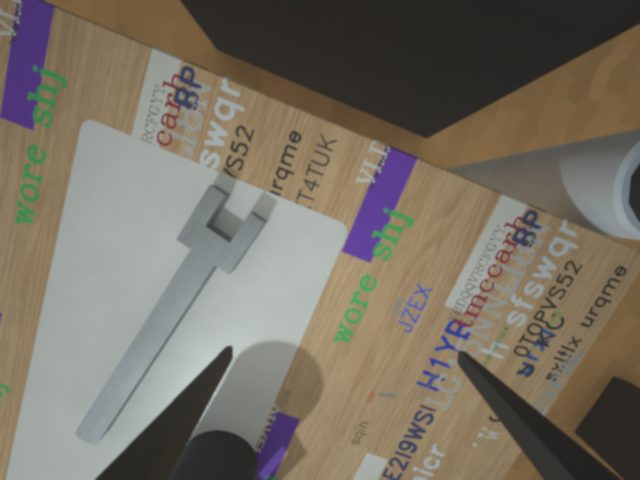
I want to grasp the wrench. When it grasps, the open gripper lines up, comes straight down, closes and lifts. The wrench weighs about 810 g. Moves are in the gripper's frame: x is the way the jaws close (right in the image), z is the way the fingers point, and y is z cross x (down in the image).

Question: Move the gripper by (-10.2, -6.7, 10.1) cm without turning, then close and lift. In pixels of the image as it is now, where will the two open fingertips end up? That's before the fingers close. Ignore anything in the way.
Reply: (150, 200) and (277, 202)

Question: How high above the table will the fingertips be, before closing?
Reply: 0.6 cm

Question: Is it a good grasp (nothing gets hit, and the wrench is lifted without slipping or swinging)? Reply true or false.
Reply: false
